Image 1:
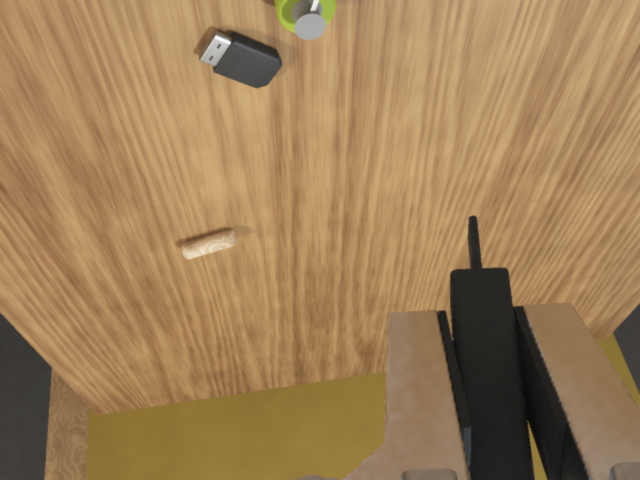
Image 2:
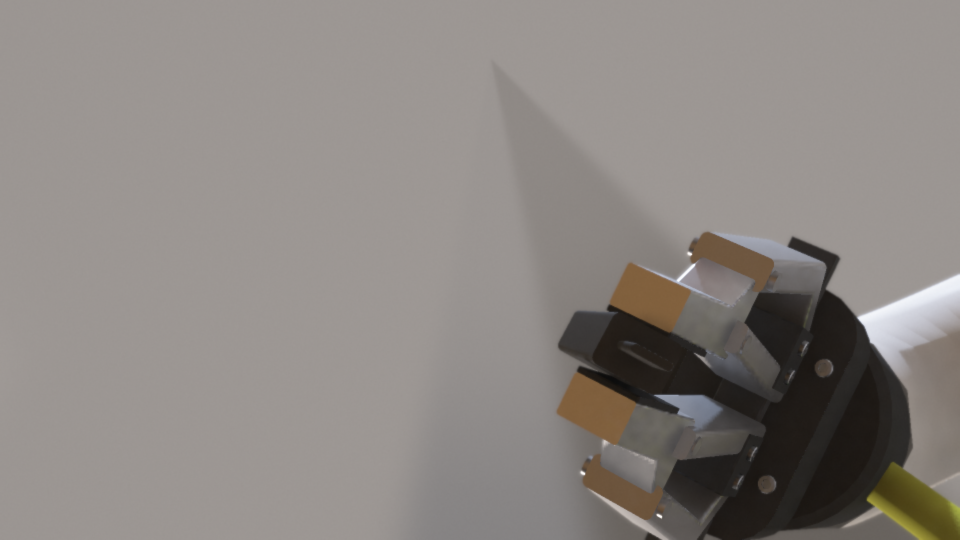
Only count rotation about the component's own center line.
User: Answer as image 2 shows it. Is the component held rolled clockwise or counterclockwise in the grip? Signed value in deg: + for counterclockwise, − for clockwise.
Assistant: -3
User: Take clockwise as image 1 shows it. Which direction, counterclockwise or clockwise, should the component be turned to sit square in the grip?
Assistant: Clockwise
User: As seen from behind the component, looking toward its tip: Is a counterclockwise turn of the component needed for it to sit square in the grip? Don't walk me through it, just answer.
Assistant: No
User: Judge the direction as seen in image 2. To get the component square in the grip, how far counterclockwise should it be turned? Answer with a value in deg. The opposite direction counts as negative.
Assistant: 3
